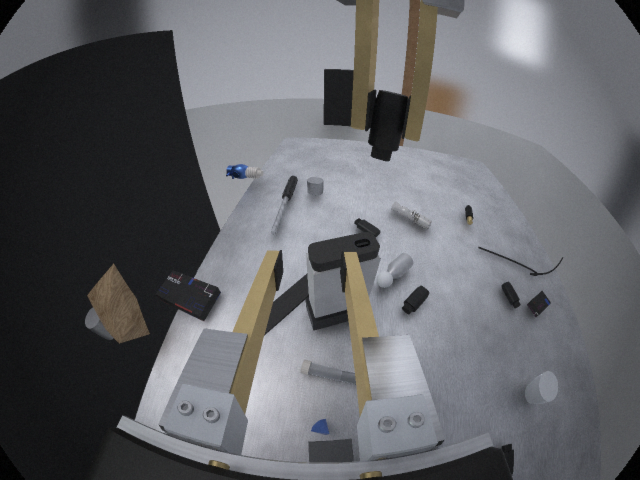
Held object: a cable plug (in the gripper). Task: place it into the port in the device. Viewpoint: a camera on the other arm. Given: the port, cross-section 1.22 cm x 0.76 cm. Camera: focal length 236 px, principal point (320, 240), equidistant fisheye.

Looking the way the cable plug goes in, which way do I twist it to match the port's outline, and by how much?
Counterclockwise, 40°
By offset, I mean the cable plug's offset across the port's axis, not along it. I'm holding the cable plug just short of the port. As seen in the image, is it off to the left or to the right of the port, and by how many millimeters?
To the right, 2.4 mm
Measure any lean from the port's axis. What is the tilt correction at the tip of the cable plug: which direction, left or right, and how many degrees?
Right, 4°
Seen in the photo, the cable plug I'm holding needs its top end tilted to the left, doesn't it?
Yes
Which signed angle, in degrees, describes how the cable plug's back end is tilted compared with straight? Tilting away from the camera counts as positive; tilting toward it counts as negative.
+3°
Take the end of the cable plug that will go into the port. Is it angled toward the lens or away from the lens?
Toward the lens
